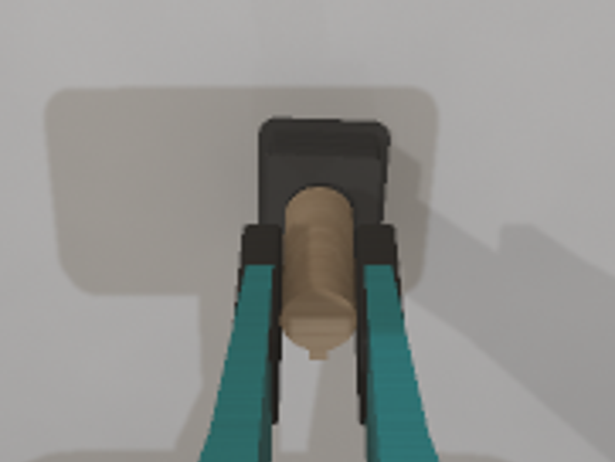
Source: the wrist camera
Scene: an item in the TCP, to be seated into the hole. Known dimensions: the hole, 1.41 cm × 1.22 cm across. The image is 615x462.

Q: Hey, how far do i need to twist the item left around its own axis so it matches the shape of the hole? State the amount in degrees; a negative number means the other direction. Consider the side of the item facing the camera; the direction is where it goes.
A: -2

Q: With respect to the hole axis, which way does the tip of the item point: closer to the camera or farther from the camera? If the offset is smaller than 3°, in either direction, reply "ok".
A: ok

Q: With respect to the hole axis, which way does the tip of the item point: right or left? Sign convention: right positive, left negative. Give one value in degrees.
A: -1

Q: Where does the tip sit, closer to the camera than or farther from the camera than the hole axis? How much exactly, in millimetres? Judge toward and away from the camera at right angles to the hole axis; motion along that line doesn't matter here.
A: 4.3 mm closer

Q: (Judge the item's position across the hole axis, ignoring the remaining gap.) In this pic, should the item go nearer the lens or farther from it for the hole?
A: Farther

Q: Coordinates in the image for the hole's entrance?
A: (321, 213)

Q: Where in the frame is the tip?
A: (318, 216)

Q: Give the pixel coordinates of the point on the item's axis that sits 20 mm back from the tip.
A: (318, 281)

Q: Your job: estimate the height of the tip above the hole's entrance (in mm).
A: 7.5

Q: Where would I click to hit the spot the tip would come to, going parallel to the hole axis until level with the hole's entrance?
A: (319, 193)
